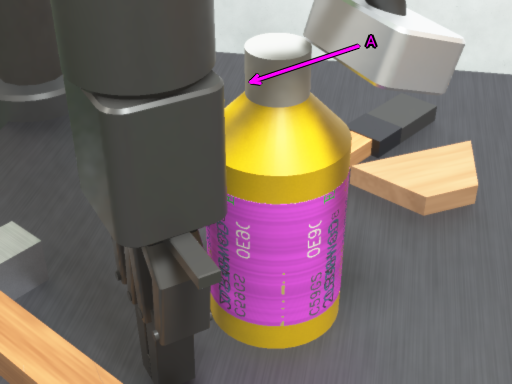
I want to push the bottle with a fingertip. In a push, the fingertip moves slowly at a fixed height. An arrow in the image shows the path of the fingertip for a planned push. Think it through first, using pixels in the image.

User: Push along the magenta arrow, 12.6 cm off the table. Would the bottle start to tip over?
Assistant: Center of mass: [275, 211]
Path: [358, 46] to [251, 81]
The push is 12.6 cm up, and the edge of the base is 3.3 cm past the center of mass.
Tipping takes table friction over about 0.3, and most tables have more.
Answer: Yes.
